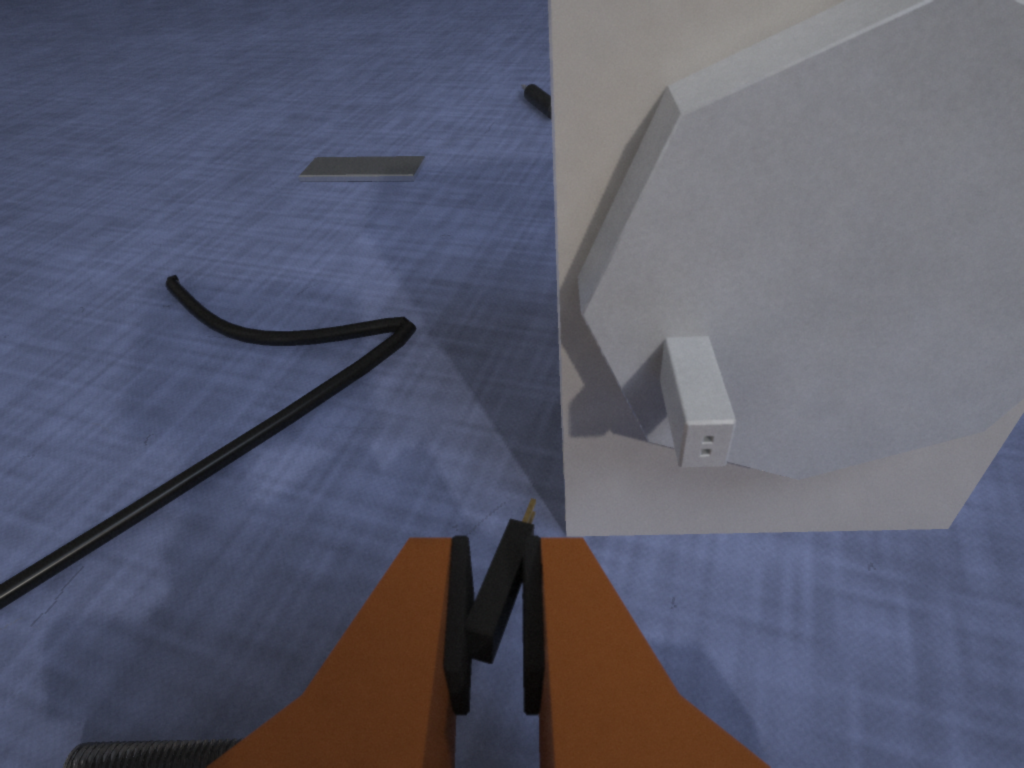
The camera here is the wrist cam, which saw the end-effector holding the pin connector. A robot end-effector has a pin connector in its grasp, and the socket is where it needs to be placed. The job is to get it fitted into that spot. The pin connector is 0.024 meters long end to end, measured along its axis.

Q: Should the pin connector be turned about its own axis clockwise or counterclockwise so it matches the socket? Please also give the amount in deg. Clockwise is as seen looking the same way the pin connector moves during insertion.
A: Counterclockwise, 4°

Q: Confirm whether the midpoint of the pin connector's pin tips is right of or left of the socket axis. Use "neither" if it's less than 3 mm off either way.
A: Left

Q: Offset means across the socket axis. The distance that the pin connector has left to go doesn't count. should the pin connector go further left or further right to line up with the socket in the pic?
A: further right

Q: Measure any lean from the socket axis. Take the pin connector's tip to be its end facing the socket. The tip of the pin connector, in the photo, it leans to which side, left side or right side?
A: right

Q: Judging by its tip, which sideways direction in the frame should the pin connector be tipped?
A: Left

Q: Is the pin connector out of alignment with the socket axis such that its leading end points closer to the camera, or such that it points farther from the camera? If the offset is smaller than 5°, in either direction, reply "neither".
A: Farther

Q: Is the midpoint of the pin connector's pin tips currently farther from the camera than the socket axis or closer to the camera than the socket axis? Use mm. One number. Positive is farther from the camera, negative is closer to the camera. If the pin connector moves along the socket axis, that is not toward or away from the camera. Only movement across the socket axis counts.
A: 9.0

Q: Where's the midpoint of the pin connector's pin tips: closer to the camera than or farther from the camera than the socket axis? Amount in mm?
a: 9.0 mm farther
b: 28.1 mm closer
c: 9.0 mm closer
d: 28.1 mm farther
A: a

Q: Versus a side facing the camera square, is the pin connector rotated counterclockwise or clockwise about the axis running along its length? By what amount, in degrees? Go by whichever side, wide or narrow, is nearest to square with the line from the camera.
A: Counterclockwise, 13°

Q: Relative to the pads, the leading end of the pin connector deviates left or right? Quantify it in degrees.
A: Right, 17°
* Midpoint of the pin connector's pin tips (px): (533, 506)
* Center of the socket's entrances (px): (706, 446)
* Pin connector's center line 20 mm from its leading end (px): (489, 617)
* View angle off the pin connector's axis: 46°
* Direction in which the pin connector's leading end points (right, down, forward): [0.30, -0.53, 0.79]
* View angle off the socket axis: 49°
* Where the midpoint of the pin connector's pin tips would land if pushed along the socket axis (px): (533, 504)
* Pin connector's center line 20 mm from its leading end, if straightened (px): (532, 636)
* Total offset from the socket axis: 26.6 mm
